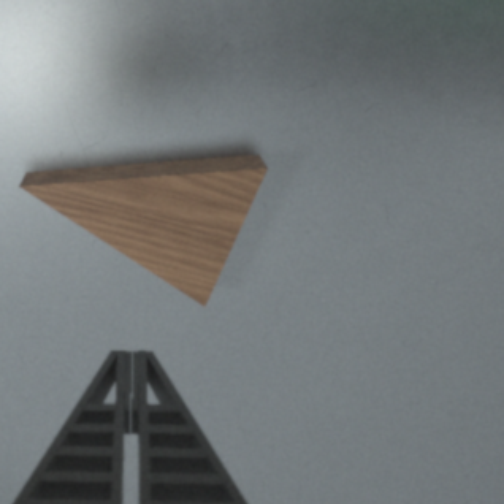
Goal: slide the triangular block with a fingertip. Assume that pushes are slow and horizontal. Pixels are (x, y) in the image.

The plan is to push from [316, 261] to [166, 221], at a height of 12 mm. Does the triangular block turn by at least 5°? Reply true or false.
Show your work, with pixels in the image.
In the image, it goes mostly left.
The center of mass is at [163, 216]. Projected to the push's height, it's at [164, 220].
The push's line passes through the center of mass.
Pushing left, through the center of mass, slides it with almost no turn.
Answer: false
